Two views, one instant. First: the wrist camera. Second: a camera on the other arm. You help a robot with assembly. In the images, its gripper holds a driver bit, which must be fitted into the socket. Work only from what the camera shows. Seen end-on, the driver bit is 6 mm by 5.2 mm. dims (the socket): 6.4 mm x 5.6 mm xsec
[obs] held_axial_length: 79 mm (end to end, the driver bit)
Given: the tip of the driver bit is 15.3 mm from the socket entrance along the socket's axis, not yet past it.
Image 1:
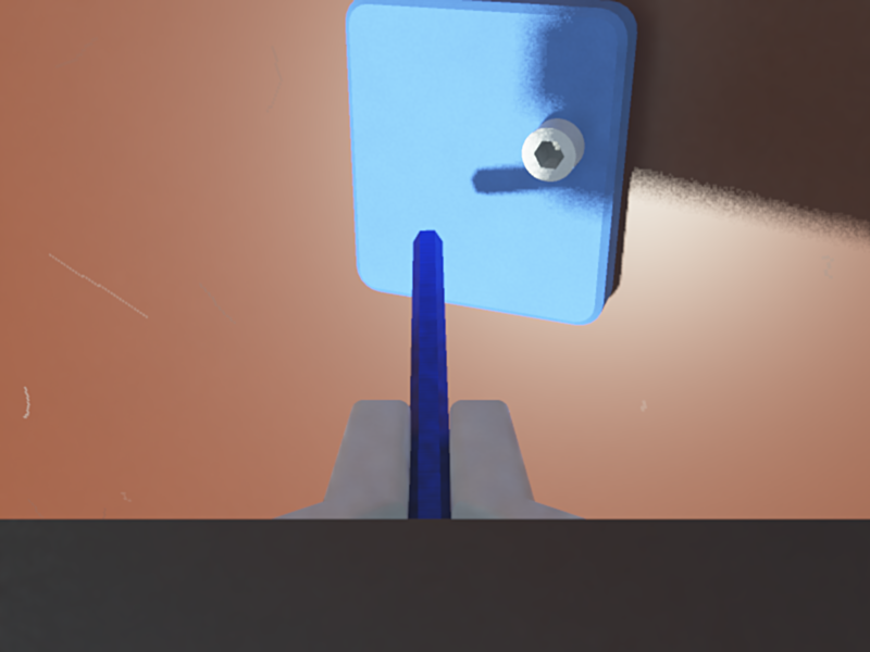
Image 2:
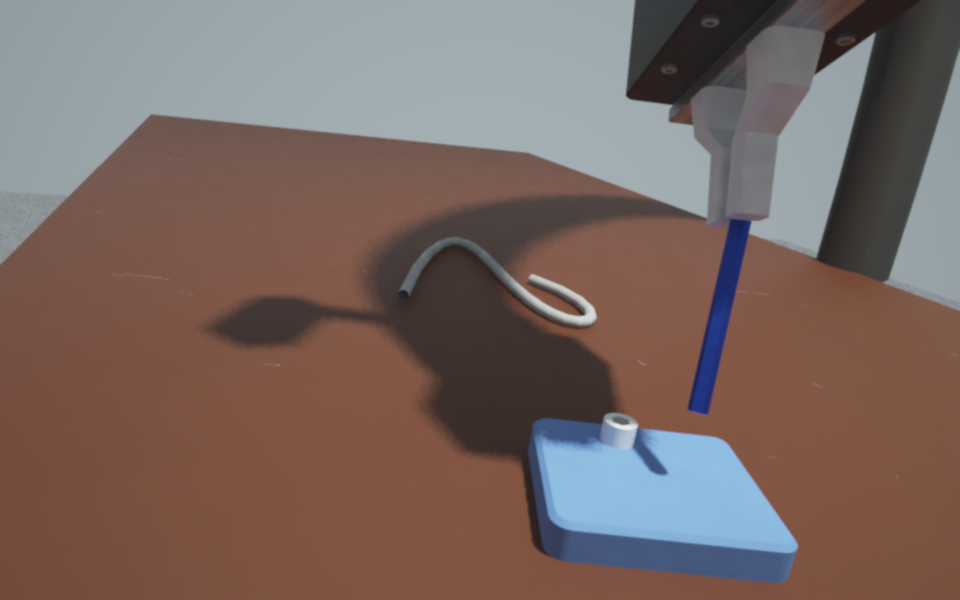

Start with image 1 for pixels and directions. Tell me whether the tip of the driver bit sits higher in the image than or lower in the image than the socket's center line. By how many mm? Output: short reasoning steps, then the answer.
Leading end at (427, 240), socket at (548, 155)
Gap along the axis ≈ 15.3 mm
Pushed straight in, it lands at (454, 215)
Its miss has a component of 71.8 px toward the bottom of the picture
Scale that way ≈ 4.62 px/mm
Offset = 71.8 / 4.62 = 15.5 mm
Final answer: 15.5 mm lower

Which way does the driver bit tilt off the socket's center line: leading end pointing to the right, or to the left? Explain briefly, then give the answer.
Leading end at (427, 240)
50 mm back along its center line: (429, 400)
If it were straight, that would be at (307, 354)
The difference has a component of 110.8 px to the right
At about 5.93 px/mm, that's 110.8 / 5.93 = 18.7 mm
Its back end leans asin(18.7 / 50) = 22° that way, so its leading end points to the left
Final answer: Left

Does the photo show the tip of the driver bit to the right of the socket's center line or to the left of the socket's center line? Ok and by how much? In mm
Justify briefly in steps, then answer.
Leading end at (427, 240), socket at (548, 155)
Gap along the axis ≈ 15.3 mm
Pushed straight in, it lands at (454, 215)
Its miss has a component of 92.5 px to the left
Scale that way ≈ 4.64 px/mm
Offset = 92.5 / 4.64 = 19.9 mm
Final answer: 19.9 mm left

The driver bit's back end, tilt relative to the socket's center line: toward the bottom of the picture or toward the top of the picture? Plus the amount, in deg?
8 degrees down
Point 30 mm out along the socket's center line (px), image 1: (502, 203)
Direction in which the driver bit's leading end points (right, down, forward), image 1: [-0.01, -0.58, 0.82]
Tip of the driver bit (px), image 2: (697, 412)
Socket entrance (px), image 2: (620, 421)
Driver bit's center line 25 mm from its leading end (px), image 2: (716, 329)
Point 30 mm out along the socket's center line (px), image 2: (639, 335)
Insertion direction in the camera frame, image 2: [-0.13, 0.94, 0.30]
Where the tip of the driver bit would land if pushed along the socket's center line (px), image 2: (685, 458)
